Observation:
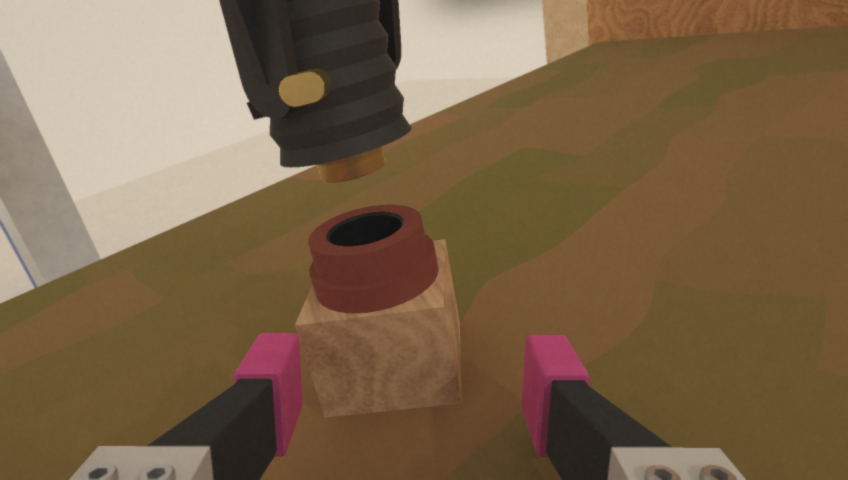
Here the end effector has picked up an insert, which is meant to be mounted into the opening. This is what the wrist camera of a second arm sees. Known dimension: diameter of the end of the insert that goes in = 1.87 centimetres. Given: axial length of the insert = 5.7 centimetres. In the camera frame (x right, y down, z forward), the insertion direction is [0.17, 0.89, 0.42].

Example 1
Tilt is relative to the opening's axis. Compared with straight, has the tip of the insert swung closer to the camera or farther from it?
closer
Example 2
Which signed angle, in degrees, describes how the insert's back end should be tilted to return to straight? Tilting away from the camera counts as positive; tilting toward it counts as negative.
-4°
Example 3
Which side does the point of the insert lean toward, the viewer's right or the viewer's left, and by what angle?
The viewer's right, 3°
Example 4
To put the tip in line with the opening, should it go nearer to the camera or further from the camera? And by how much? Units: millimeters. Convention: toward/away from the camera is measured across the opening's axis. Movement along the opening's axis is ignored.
nearer, 11.0 mm
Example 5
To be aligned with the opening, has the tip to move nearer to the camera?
yes
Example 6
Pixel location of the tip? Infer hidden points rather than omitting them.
(354, 171)
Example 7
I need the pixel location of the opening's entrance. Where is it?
(365, 228)
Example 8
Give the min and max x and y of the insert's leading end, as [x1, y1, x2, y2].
[323, 161, 384, 183]
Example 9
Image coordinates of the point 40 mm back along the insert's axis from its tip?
(309, 21)
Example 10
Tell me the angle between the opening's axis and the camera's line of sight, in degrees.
67°
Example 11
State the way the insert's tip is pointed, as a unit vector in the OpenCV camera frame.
[0.24, 0.90, 0.36]
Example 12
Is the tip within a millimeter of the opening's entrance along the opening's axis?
no
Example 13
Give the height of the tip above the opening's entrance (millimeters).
12.6 mm
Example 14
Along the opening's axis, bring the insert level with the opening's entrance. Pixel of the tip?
(364, 213)
